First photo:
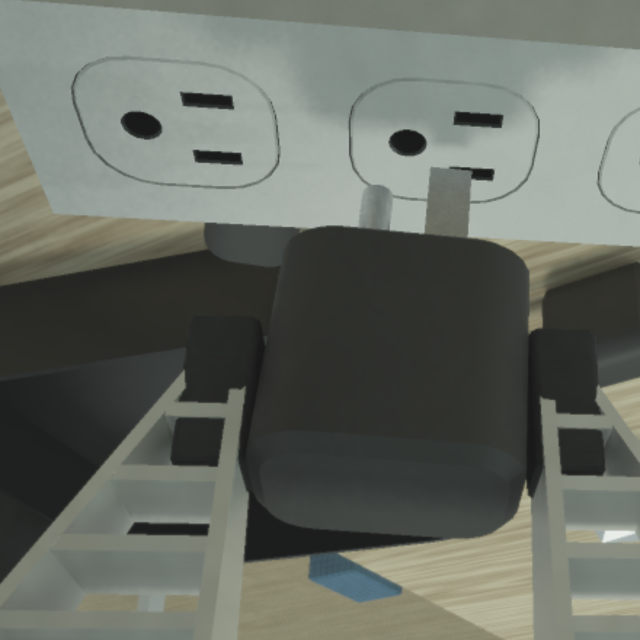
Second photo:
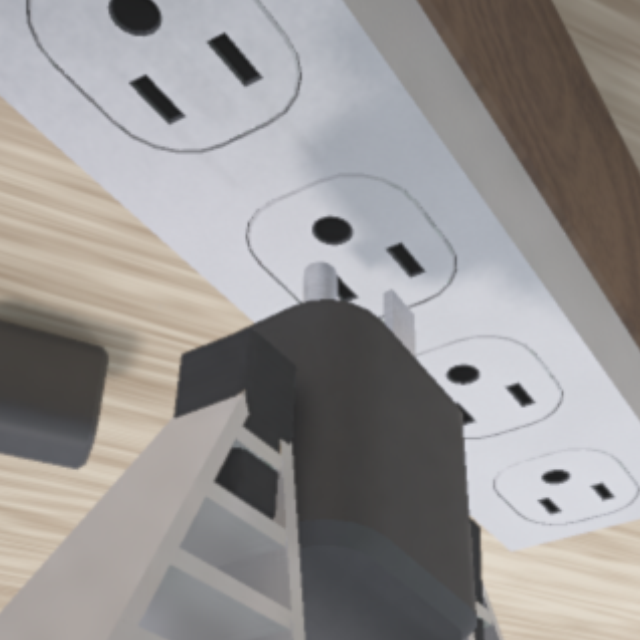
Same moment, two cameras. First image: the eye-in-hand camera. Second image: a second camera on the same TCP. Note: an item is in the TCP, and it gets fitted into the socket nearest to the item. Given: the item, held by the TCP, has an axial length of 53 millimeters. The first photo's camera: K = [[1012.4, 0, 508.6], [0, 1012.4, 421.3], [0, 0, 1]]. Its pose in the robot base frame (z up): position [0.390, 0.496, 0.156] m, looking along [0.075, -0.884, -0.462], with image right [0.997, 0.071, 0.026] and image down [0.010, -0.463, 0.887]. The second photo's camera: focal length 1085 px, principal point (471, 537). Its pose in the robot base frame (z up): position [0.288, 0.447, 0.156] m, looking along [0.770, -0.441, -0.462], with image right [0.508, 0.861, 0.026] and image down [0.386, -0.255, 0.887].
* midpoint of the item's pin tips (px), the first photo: (415, 196)
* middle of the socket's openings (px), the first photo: (443, 145)
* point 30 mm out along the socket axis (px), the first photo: (442, 296)
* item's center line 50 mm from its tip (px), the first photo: (388, 476)
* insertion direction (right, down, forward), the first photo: [-0.03, -0.89, 0.46]
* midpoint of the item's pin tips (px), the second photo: (343, 297)
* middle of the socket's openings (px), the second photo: (353, 254)
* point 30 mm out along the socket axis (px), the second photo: (348, 414)
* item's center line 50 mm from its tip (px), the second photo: (342, 593)
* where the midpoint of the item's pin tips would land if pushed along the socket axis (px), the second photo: (346, 233)
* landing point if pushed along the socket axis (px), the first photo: (417, 137)
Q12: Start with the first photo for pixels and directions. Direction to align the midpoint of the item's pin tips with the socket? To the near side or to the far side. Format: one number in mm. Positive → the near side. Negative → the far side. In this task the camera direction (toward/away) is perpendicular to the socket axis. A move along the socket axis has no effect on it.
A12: -1.7
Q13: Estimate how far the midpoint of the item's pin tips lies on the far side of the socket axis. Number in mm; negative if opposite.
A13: -1.7
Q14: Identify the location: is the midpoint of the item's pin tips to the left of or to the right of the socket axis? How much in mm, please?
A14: left, 4.4 mm
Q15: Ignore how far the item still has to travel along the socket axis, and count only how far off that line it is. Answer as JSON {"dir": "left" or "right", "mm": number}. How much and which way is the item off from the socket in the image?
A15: {"dir": "left", "mm": 4.4}
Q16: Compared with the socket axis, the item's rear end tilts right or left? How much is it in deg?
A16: left, 3°
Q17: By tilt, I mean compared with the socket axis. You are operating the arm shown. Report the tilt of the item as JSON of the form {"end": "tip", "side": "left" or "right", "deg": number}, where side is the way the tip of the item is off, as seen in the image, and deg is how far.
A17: {"end": "tip", "side": "right", "deg": 3}
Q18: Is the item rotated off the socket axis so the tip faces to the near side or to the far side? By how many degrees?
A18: far side, 4°
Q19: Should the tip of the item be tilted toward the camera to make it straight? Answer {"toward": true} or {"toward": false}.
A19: {"toward": true}
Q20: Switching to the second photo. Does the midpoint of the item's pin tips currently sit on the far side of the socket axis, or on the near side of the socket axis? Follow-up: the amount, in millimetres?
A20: near side, 4.5 mm
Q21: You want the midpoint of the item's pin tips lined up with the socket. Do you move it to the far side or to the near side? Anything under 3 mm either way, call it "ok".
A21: far side
